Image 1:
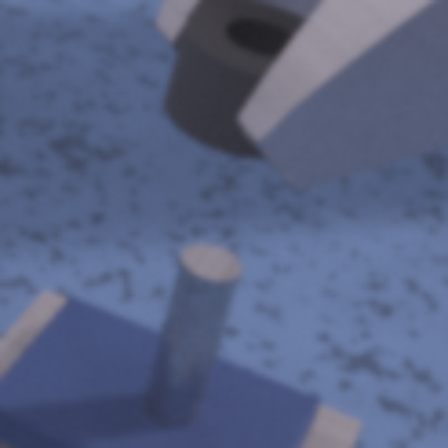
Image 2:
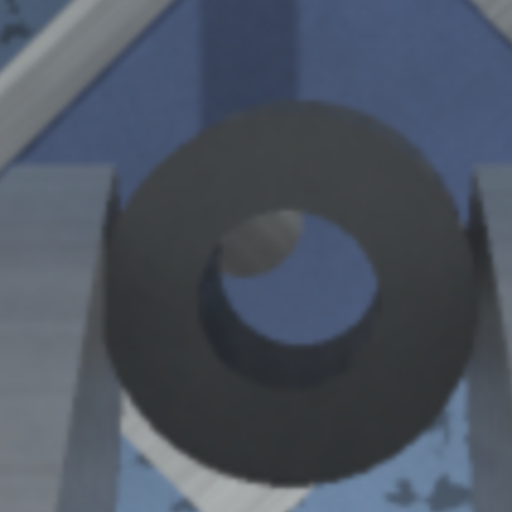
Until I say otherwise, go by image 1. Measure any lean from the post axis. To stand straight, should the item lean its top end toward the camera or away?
away

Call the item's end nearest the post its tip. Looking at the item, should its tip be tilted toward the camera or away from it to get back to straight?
toward

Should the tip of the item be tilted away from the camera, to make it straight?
No

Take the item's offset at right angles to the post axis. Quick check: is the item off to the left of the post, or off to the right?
It's off to the left.

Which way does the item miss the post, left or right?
left

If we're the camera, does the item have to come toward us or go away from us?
toward us

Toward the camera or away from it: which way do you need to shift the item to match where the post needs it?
Toward

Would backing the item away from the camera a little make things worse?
Yes
